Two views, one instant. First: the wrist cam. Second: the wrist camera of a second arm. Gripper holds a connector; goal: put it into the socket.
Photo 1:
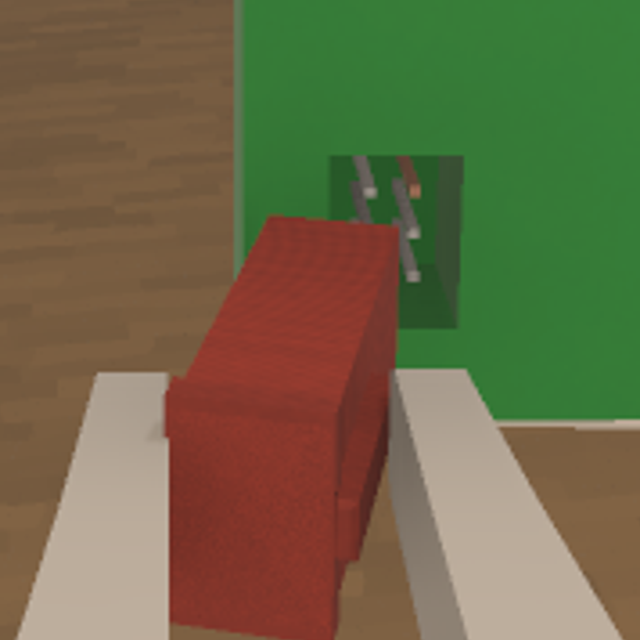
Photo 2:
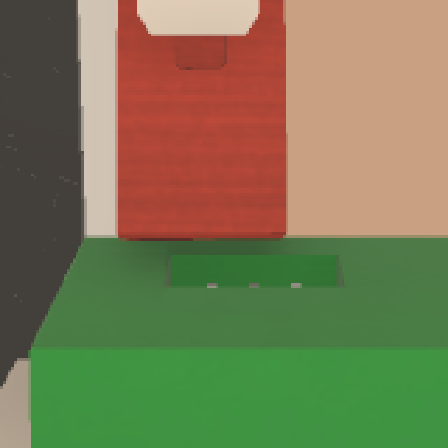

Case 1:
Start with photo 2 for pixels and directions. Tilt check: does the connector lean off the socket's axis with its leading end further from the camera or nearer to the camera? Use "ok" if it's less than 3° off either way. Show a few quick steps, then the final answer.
If it were straight, the connector would be seen about 76° from end-on
It's seen about 91° from end-on
Its rear end leans 91 - 76 = 15° further from the camera, so its leading end points nearer to the camera
Answer: Nearer
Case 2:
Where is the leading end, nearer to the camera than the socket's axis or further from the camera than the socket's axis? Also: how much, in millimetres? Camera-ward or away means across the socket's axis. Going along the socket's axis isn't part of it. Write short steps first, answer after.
Photo 2: leading end at x=203, y=239, socket at x=254, y=269
Photo 1: leading end at x=333, y=304, socket at x=394, y=243
Let g be the gap along the axis, d the offset away from photo 2's camera, and s the offset to the right in photo 2
s ≈ -3.6 mm
In photo 2 it looks 2.2 mm out along the axis: 0.97 g + 0.26 d = 2.2
In photo 1 it looks -5.0 mm across the axis (right is positive): -0.96 d + 0.28 s = -5.0
Solving: g = 1.2 mm, d = 4.2 mm
Answer: Further, 4.2 mm
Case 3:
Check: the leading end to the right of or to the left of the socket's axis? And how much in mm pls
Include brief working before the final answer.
Leading end at x=203, y=239, socket at x=254, y=269
Gap along the axis ≈ 1.2 mm
Pushed straight in, it lands at x=203, y=255
Its miss has a component of 50.4 px to the left
Scale that way ≈ 13.98 px/mm
Offset = 50.4 / 13.98 = 3.6 mm
Answer: Left, 3.6 mm
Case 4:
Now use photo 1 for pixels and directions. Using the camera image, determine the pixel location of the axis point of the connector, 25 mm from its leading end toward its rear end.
x=254, y=507
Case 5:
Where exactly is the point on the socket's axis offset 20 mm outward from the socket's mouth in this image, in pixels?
x=438, y=389
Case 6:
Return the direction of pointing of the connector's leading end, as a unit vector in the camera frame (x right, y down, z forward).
[0.24, -0.27, 0.93]
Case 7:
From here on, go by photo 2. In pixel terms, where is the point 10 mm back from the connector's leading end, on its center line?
x=203, y=102
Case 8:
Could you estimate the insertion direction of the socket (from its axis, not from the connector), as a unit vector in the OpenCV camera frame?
[0.00, 0.99, 0.11]
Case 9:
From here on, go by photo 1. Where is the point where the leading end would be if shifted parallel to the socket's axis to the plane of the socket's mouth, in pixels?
x=331, y=296
